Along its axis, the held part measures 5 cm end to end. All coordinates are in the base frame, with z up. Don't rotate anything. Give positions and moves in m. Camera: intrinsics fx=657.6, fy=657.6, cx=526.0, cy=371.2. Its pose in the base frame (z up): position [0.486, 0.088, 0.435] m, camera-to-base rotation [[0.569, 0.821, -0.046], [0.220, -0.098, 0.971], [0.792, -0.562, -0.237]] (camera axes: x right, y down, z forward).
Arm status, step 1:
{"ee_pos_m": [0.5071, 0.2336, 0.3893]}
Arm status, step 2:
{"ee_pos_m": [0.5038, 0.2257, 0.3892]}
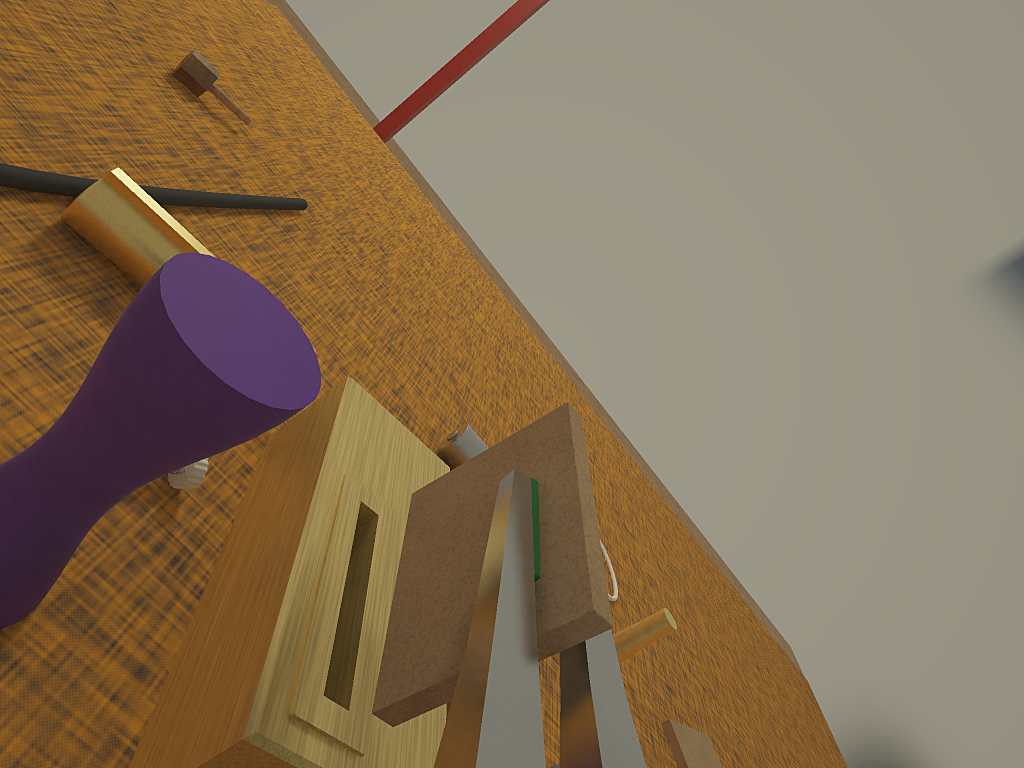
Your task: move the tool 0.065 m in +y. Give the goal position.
[0.5038, 0.2907, 0.3892]

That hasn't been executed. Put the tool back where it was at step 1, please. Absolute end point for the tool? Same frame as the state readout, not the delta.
[0.5071, 0.2336, 0.3893]
